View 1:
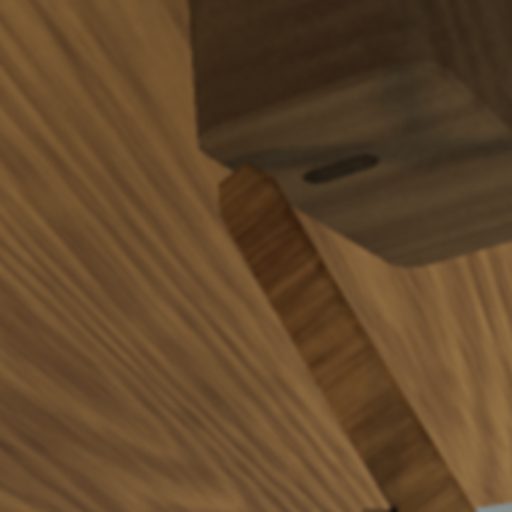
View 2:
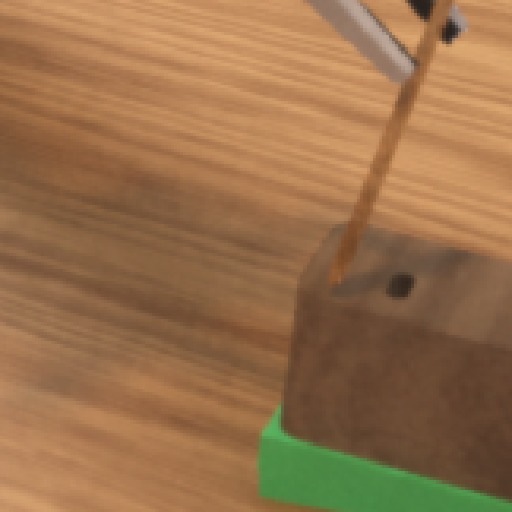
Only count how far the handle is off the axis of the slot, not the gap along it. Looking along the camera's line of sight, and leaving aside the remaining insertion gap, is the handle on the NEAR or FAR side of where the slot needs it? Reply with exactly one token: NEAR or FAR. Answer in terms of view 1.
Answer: NEAR
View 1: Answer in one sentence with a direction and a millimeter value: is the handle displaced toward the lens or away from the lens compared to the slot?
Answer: It is displaced 7 mm toward the lens.
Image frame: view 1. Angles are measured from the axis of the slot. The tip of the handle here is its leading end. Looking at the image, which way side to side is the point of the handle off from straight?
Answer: Left
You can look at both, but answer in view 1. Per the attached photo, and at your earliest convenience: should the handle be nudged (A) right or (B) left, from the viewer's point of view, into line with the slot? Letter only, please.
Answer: A
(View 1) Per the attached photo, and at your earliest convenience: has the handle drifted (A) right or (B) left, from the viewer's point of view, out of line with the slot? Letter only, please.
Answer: B
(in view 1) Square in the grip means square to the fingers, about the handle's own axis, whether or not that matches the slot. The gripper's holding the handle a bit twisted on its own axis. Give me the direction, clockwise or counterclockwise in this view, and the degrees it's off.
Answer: Counterclockwise, 19°
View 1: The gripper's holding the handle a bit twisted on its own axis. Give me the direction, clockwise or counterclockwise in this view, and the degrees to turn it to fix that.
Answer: Clockwise, 19°
